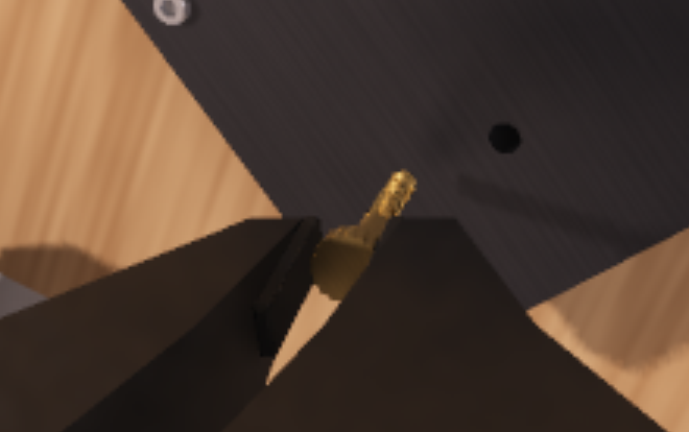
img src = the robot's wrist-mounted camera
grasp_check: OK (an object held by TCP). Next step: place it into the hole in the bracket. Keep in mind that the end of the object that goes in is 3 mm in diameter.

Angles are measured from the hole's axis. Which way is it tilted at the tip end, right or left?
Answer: left

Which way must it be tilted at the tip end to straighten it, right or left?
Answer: right

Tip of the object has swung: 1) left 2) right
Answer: 1

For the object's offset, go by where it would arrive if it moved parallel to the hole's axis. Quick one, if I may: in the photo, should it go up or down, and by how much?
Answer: Up, 4.2 mm

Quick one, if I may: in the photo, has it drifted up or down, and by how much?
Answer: Down, 4.2 mm

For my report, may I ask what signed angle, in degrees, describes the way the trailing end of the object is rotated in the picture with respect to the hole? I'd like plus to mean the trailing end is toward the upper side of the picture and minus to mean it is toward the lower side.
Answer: +5°

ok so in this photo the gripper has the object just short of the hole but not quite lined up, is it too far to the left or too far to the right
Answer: too far to the left
